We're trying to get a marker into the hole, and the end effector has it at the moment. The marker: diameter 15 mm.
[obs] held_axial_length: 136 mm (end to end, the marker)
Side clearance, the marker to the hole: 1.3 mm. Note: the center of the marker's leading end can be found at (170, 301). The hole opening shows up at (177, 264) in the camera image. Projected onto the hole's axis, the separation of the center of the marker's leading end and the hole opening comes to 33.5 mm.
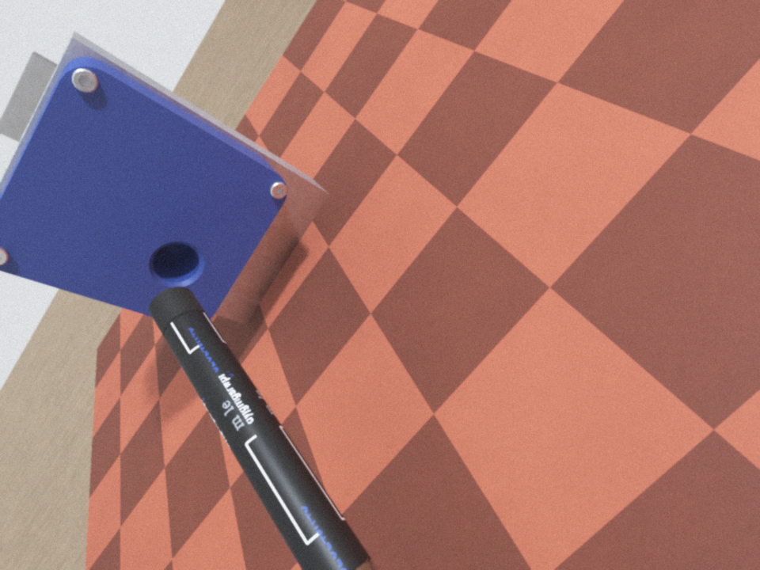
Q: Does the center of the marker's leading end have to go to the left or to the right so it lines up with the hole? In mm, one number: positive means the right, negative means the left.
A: +6

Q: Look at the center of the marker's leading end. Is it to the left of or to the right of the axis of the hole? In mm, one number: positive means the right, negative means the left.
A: -6

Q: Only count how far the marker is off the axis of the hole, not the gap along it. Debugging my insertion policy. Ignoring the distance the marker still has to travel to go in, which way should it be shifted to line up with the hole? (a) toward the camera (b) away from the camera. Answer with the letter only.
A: b

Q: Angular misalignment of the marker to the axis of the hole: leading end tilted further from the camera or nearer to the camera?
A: nearer

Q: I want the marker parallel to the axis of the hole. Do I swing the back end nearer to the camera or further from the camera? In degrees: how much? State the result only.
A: 18° nearer

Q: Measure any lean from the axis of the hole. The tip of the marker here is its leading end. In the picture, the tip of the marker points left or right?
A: left

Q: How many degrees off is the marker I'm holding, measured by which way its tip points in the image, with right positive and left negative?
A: -12°
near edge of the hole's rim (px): (172, 245)
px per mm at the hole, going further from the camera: 2.2
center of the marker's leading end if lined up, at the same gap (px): (190, 307)
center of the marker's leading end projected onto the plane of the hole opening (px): (159, 258)
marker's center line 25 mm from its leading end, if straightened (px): (180, 342)
